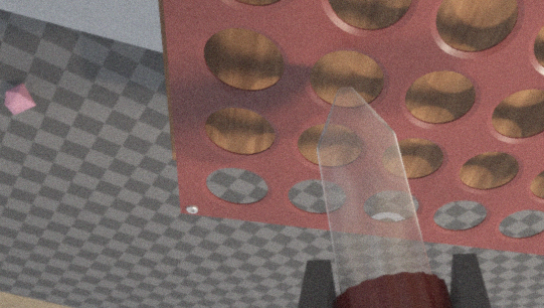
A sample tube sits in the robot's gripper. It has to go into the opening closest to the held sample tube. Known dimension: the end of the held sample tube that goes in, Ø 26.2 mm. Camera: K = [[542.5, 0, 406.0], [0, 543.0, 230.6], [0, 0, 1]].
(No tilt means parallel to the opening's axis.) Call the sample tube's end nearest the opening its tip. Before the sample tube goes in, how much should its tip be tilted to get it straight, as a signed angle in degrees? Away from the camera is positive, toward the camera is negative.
+3°
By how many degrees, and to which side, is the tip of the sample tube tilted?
10° to the left
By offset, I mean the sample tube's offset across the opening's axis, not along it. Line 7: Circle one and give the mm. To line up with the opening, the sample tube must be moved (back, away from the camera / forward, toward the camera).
Back, away from the camera, 6.3 mm
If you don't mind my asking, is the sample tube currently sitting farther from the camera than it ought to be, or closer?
closer
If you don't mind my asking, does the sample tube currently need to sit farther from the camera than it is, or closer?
farther
